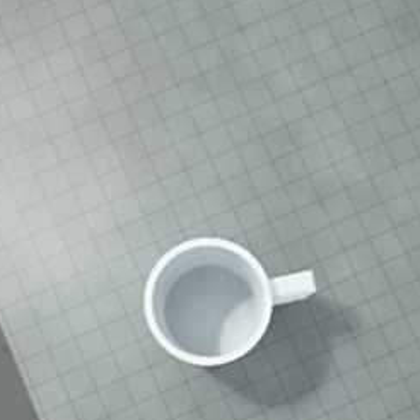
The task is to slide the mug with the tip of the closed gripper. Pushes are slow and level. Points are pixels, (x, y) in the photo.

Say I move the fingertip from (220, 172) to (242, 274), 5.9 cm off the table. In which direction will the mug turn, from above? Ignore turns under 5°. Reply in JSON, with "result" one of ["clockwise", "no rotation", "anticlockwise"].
{"result": "clockwise"}
